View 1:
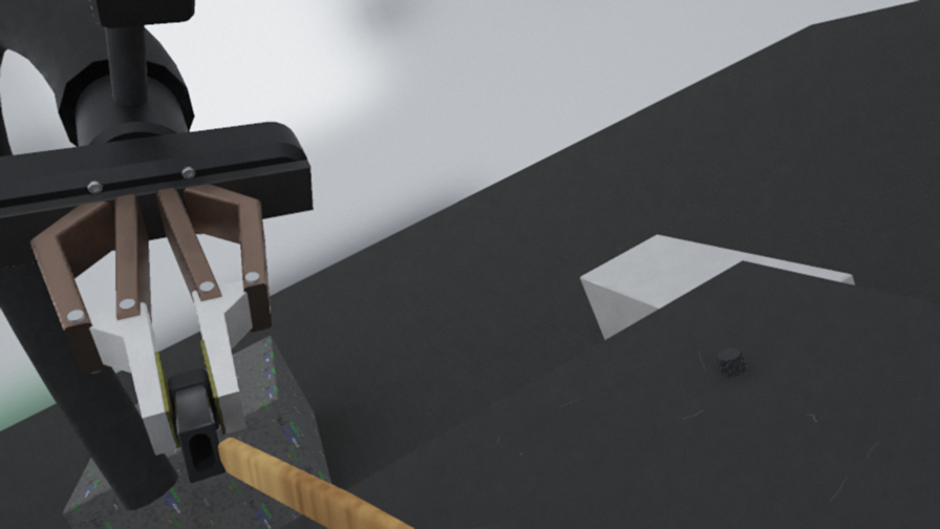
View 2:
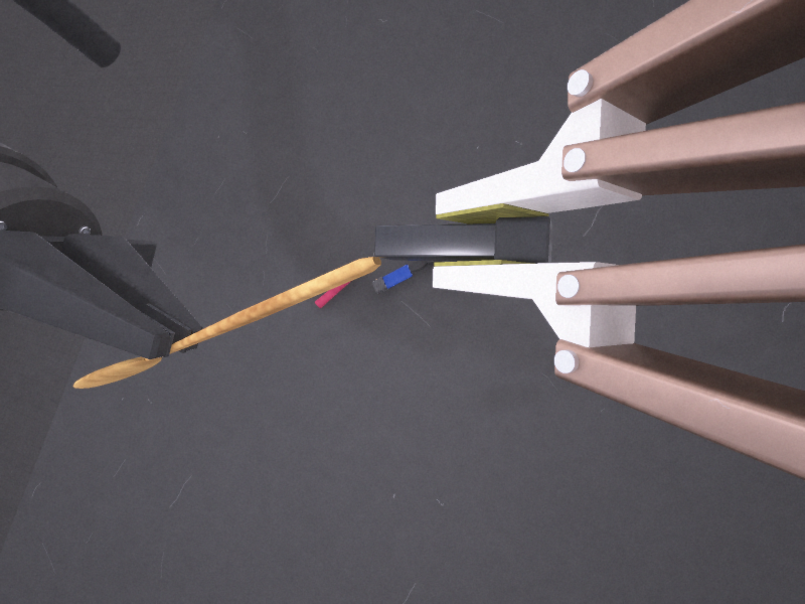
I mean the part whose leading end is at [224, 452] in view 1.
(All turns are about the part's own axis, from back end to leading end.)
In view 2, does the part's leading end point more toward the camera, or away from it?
Toward
